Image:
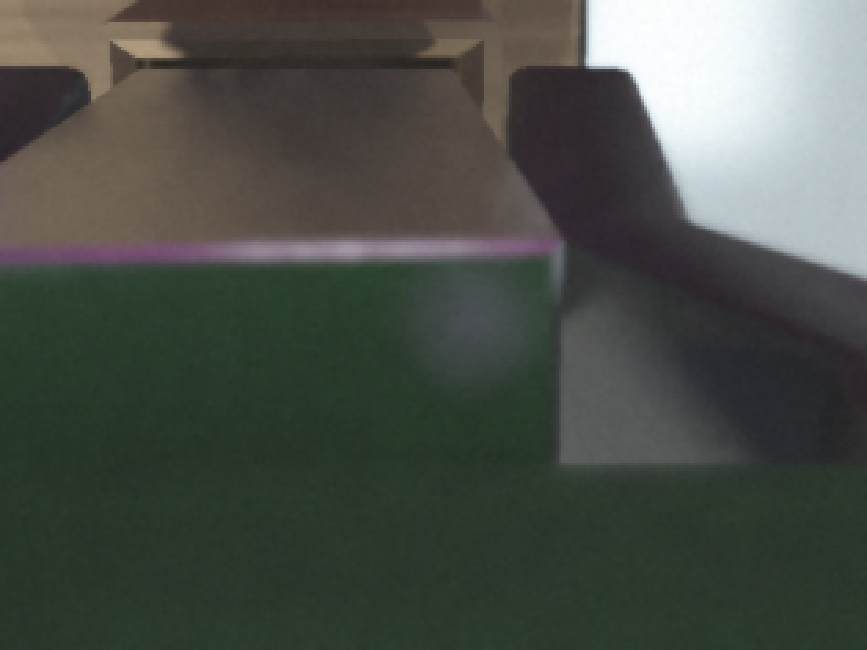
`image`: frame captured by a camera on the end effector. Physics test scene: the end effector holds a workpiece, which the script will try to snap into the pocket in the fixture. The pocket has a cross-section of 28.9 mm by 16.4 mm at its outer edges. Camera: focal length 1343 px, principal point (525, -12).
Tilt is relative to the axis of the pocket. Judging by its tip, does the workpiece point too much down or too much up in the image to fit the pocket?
down
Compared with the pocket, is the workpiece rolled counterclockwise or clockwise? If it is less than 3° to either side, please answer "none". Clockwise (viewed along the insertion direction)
none
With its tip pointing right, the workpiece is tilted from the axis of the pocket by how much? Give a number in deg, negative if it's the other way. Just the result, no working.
-1
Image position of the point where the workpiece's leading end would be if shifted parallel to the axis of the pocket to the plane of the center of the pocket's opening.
(298, 148)
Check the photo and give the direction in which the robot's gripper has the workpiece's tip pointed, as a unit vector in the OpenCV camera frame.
[-0.13, -0.05, 0.99]
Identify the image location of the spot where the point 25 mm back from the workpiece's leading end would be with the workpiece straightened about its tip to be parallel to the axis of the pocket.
(275, 233)
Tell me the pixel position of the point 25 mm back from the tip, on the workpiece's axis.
(282, 210)
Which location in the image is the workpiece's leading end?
(298, 150)
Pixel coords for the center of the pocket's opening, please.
(300, 151)
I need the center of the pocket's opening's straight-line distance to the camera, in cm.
12.2 cm
